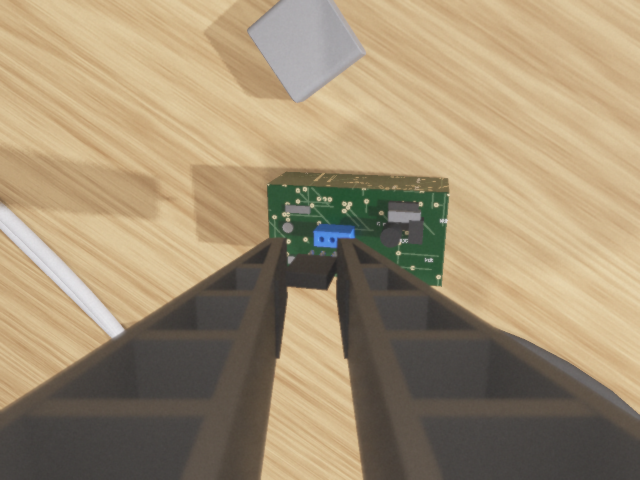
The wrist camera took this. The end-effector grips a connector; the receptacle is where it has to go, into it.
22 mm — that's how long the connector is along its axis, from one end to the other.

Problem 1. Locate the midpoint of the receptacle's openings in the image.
(331, 240)

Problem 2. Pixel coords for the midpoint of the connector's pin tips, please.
(323, 252)

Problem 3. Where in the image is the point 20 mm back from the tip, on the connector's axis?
(306, 278)

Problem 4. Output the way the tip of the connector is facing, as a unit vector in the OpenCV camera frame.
[0.24, -0.31, 0.92]

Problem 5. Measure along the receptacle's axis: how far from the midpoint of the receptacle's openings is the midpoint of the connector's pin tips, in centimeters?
1.19 cm

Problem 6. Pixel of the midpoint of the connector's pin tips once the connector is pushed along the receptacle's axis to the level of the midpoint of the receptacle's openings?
(331, 240)
